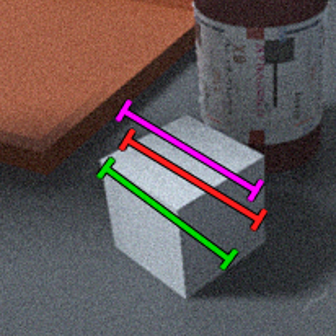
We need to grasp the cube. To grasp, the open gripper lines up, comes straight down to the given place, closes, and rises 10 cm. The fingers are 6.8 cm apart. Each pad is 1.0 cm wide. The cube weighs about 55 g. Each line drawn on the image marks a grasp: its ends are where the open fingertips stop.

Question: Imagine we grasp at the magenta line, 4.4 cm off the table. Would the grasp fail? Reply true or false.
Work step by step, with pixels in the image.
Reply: Open fingertips: [123, 110] and [255, 190]
Way in: clear.
Between the pads: nothing. They close 0.4 cm short of it.
Answer: true
